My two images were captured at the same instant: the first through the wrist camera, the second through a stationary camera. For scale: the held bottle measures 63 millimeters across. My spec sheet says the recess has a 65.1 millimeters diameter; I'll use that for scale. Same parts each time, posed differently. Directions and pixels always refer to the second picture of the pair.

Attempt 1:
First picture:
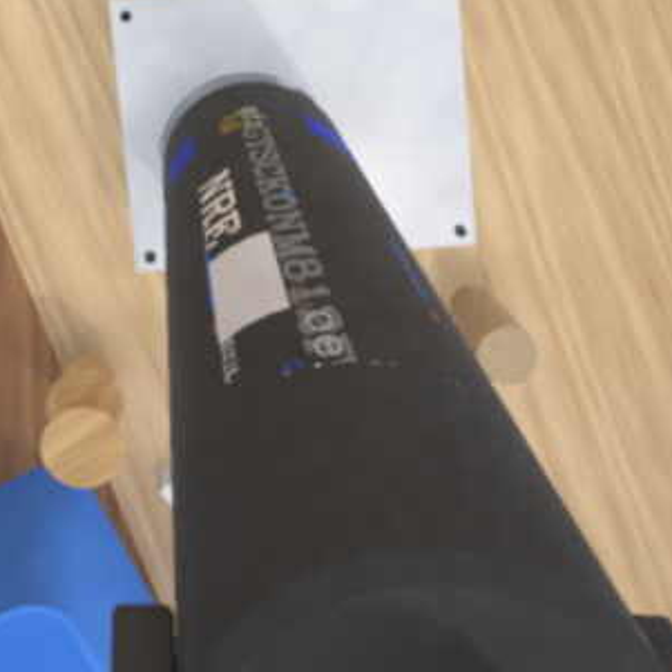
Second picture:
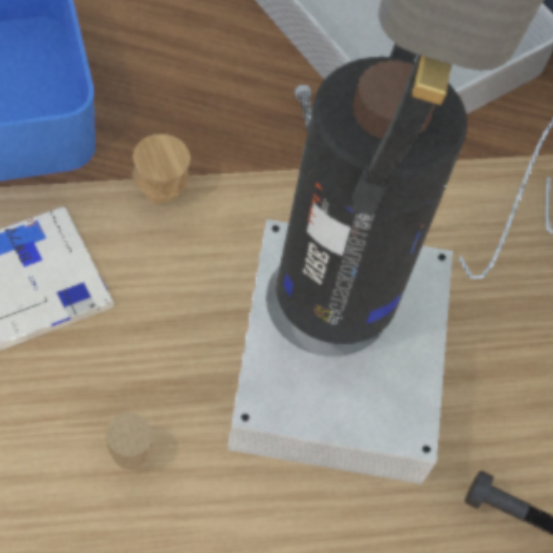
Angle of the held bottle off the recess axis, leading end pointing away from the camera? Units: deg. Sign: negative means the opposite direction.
-2

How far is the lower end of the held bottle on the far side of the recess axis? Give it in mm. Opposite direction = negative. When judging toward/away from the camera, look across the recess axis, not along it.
0.0

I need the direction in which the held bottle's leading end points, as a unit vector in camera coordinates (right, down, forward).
[-0.05, 0.47, 0.88]

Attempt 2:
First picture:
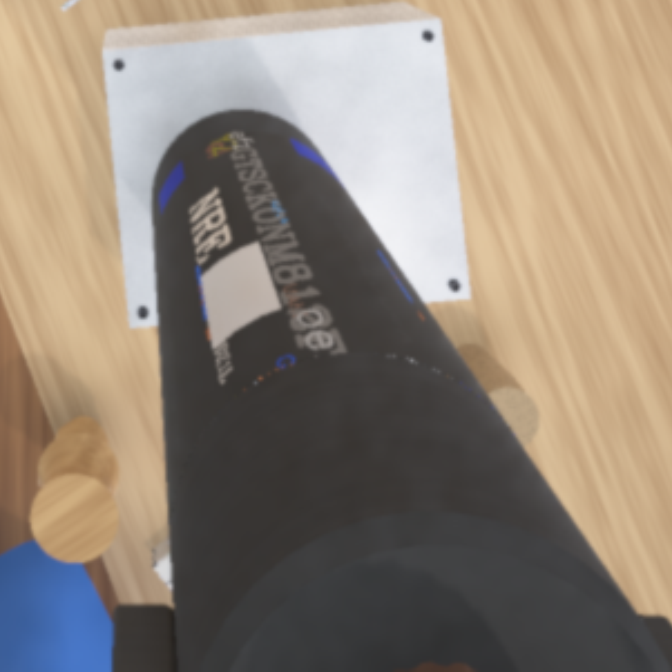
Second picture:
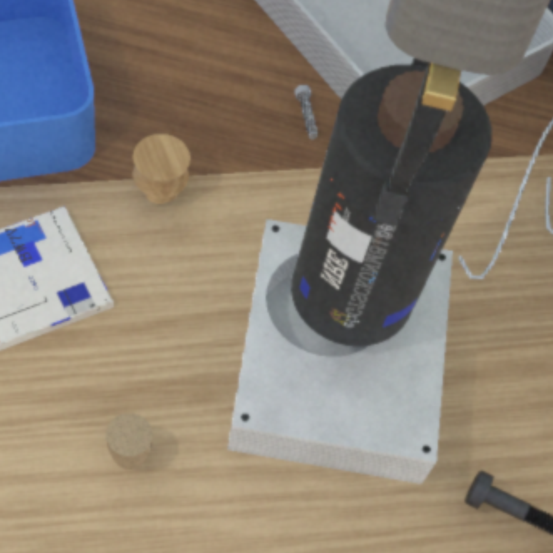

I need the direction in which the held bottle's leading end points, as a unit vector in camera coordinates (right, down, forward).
[-0.06, 0.43, 0.90]
